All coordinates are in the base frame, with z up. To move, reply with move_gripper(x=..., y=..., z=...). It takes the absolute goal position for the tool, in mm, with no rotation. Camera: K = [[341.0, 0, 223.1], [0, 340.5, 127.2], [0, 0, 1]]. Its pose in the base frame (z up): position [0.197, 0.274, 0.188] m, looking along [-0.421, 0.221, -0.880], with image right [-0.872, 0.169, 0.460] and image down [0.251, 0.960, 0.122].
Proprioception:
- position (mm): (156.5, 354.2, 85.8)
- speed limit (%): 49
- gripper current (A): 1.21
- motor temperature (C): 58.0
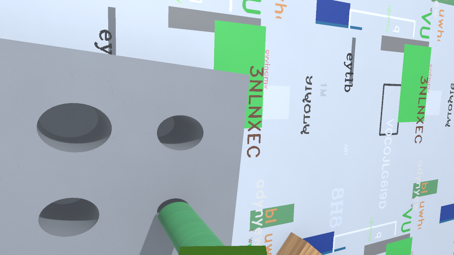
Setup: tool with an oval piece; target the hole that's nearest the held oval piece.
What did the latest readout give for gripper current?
1.21 A
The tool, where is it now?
(156.5, 354.2, 85.8)
